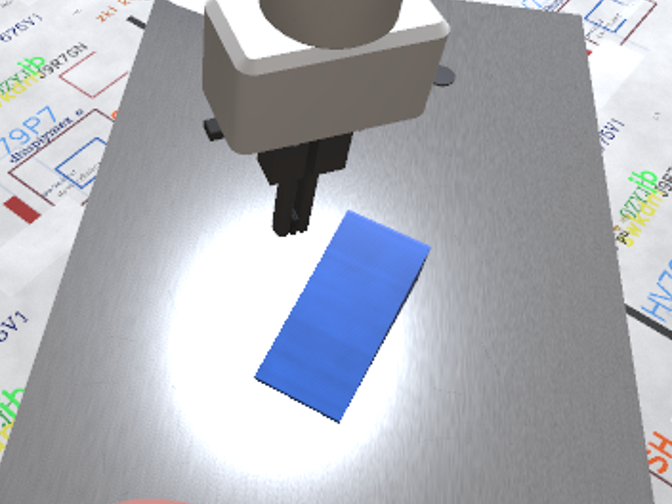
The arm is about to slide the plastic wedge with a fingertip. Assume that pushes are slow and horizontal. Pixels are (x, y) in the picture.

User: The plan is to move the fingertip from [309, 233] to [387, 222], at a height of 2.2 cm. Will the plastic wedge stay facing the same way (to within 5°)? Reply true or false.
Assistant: false
